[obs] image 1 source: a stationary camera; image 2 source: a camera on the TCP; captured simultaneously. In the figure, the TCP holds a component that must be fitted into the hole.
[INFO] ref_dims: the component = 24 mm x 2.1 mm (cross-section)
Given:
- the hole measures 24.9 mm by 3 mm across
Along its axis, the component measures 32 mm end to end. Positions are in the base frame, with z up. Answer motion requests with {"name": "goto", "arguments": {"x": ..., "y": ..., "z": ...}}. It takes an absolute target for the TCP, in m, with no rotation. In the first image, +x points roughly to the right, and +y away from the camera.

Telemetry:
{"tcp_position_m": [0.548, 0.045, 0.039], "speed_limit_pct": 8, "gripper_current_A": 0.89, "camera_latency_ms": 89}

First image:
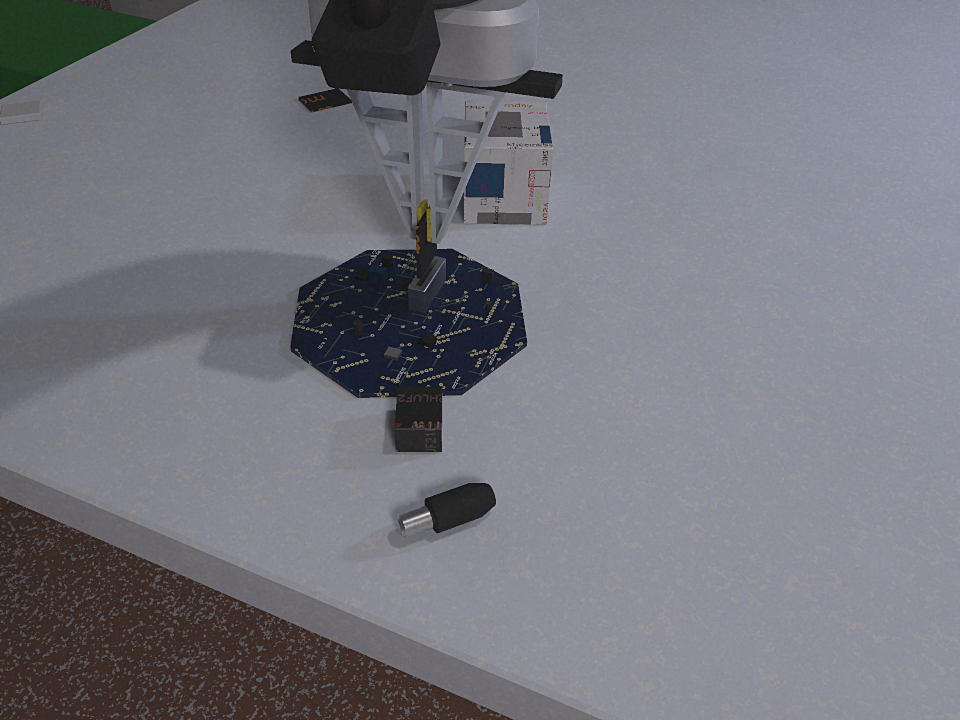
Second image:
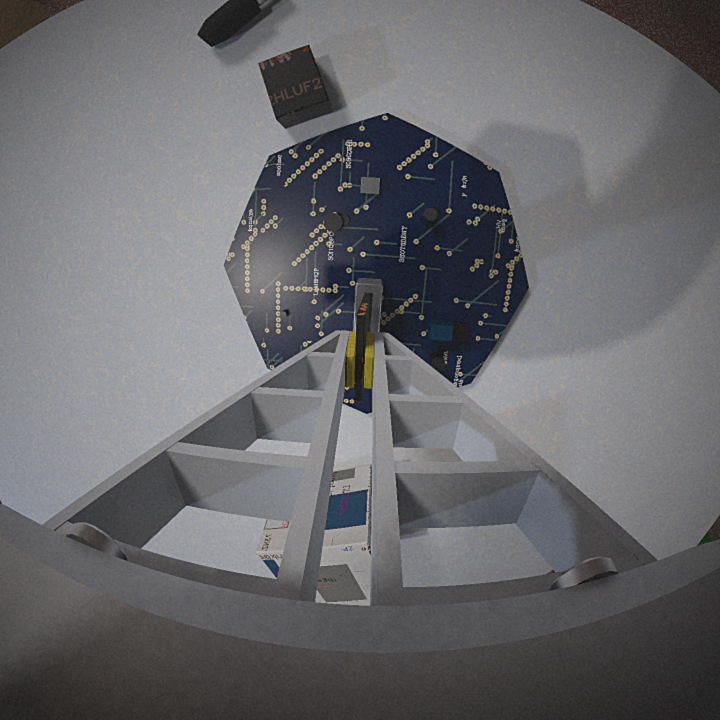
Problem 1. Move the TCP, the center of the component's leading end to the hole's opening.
{"name": "goto", "arguments": {"x": 0.548, "y": 0.045, "z": 0.034}}
